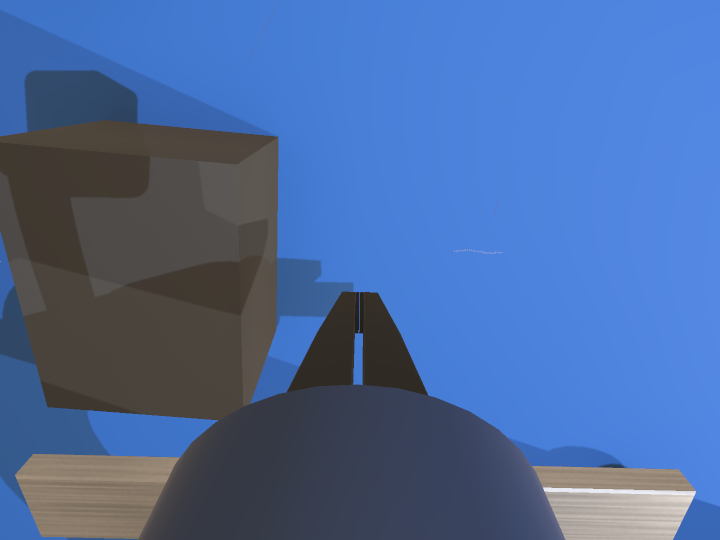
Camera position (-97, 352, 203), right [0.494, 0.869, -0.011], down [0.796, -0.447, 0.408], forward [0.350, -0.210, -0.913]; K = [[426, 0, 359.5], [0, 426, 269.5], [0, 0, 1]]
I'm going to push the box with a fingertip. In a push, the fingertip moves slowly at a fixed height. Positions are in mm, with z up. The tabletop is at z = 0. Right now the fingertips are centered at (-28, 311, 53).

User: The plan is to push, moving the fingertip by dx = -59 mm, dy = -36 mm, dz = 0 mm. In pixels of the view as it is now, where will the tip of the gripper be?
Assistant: (193, 217)

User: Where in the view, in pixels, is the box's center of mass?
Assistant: (170, 263)

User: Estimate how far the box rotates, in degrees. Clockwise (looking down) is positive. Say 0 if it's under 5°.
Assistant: -24

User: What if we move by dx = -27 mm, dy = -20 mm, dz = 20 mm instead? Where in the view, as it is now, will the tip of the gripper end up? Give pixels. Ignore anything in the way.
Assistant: (269, 290)

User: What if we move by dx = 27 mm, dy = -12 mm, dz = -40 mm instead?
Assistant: (366, 314)

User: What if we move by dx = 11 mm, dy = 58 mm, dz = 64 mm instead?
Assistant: (588, 354)

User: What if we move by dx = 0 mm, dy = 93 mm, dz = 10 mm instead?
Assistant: (605, 191)
